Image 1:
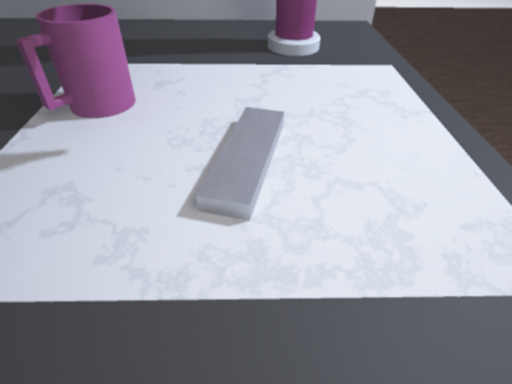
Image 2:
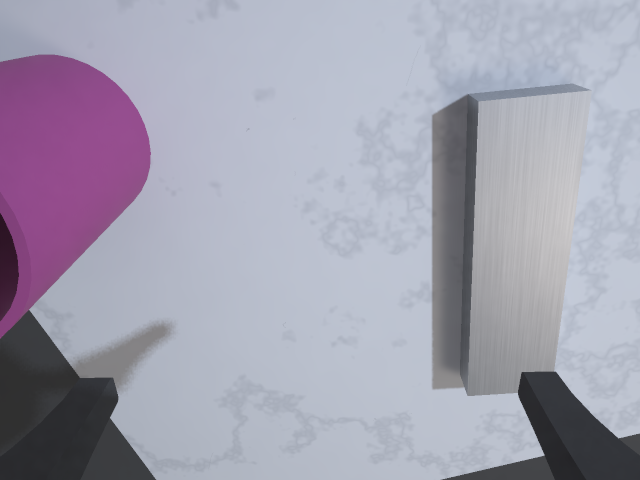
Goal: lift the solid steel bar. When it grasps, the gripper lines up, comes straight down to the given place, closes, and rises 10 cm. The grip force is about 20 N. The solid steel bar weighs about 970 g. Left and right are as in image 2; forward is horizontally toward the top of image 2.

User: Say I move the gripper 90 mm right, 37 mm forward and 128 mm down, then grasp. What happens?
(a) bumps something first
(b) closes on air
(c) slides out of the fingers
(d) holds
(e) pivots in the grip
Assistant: e
